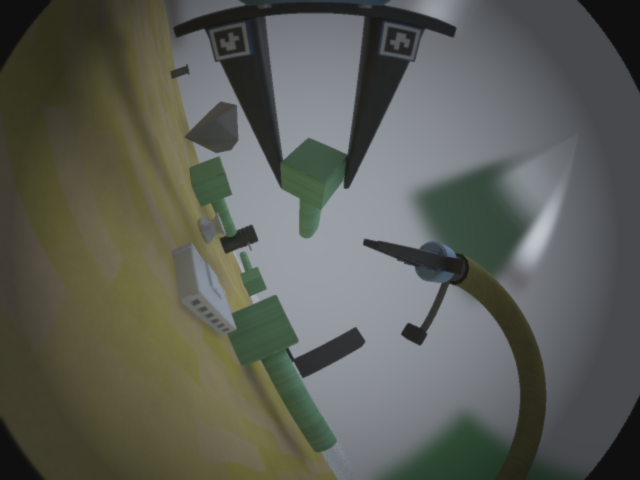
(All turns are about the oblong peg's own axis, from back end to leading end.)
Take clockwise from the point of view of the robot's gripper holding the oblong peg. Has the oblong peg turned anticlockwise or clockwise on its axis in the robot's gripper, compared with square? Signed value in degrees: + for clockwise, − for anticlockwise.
31.4
